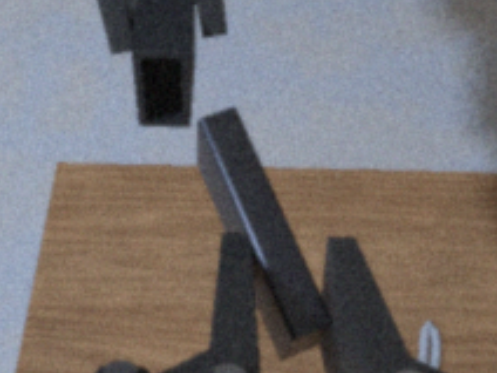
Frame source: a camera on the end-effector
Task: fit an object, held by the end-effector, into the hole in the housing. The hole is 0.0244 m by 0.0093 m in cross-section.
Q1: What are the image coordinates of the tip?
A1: [215, 137]
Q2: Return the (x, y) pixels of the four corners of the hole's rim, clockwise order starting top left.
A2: [139, 56], [181, 58], [182, 124], [145, 122]
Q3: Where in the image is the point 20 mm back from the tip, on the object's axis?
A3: [250, 216]
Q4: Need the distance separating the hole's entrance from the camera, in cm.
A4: 18.1 cm
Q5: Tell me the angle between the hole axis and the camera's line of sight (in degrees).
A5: 51
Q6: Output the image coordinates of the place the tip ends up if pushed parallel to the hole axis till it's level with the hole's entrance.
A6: [218, 84]
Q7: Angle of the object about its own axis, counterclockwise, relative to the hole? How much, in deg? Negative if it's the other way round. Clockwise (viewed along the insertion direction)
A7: 1
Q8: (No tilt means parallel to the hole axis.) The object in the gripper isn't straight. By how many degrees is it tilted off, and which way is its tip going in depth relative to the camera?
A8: 8°, tip toward the camera
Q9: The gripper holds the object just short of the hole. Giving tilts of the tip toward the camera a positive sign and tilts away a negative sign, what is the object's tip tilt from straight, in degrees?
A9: +8°
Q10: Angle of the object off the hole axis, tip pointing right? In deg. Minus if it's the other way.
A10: -25
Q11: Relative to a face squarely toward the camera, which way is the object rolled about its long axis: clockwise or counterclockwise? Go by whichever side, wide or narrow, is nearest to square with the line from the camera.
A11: clockwise
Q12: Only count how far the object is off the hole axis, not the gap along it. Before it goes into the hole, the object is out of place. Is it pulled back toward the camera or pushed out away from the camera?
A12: Pulled back
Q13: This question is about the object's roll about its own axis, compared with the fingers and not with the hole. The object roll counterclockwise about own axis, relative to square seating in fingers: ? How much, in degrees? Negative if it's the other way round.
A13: 0
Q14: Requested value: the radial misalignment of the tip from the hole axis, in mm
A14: 13.5
